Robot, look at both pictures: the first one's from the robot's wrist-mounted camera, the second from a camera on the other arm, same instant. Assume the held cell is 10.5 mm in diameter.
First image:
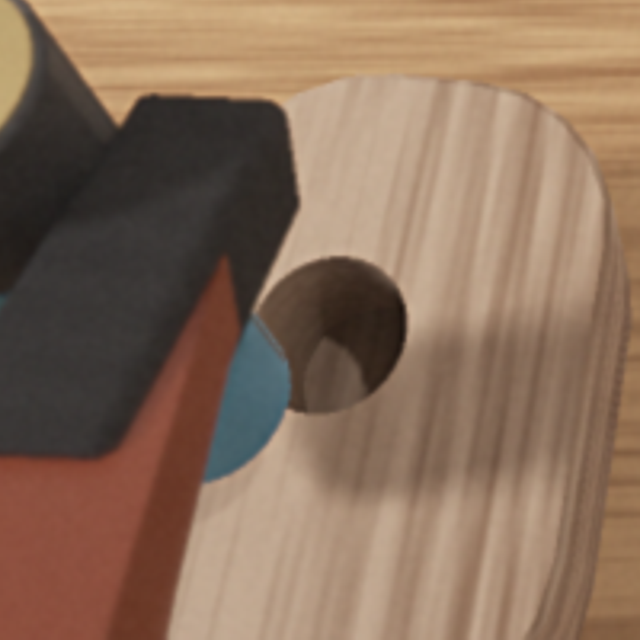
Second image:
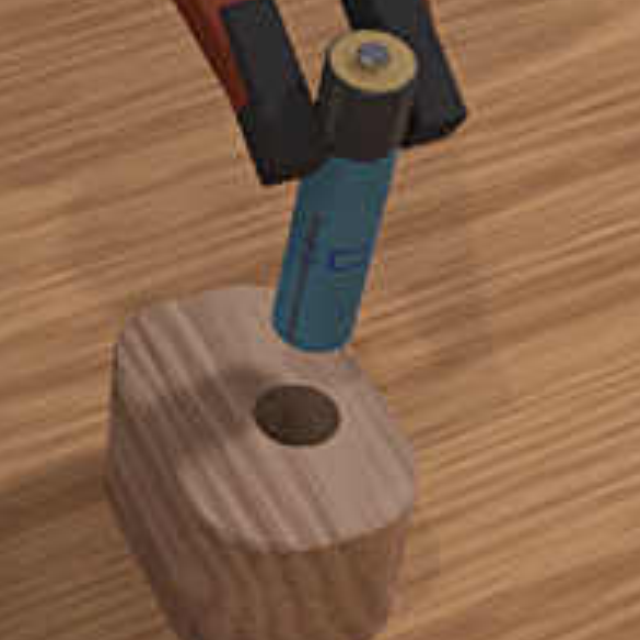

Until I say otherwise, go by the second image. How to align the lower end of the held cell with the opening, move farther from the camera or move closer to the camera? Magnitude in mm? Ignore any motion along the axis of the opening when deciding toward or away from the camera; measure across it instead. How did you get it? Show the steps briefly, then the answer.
The second image: tip at (312, 323), opening at (297, 415)
The first image: tip at (206, 401), opening at (328, 333)
Let g be the gap along the axis, d the offset away from the second image's camera, and s the offset to the right in the second image
s ≈ 0.1 mm
In the second image it looks 11.6 mm out along the axis: 0.7 g + 0.72 d = 11.6
In the first image it looks 7.8 mm across the axis (down is positive): 1.0 d + 0.07 s = 7.8
Solving: g = 8.6 mm, d = 7.8 mm
Answer: closer, 7.8 mm

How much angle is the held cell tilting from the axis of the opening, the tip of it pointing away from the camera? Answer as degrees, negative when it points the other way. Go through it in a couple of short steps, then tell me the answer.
If it were straight, the held cell would be seen about 47° from end-on
It's seen about 42° from end-on
Its rear end leans 47 - 42 = 5° closer to the camera, so its tip points farther from the camera
Answer: 5
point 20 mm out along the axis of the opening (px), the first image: (249, 256)
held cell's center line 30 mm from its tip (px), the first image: (33, 216)
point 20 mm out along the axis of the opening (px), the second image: (315, 298)
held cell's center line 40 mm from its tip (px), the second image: (366, 87)
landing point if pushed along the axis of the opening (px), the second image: (304, 372)
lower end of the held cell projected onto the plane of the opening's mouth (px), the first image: (244, 425)

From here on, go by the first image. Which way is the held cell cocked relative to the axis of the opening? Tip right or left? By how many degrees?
left, 1°
